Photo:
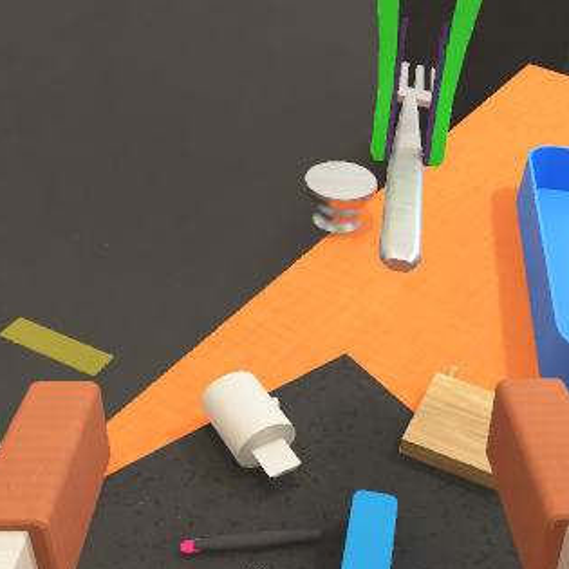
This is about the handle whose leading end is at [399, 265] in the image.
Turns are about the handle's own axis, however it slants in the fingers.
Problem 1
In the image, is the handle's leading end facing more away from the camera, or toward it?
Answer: Toward

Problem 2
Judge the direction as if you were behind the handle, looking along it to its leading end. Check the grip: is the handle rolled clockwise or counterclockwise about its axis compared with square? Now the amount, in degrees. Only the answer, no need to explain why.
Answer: Counterclockwise, 5°

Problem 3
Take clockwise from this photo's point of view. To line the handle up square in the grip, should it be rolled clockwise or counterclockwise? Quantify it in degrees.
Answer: Counterclockwise, 5°
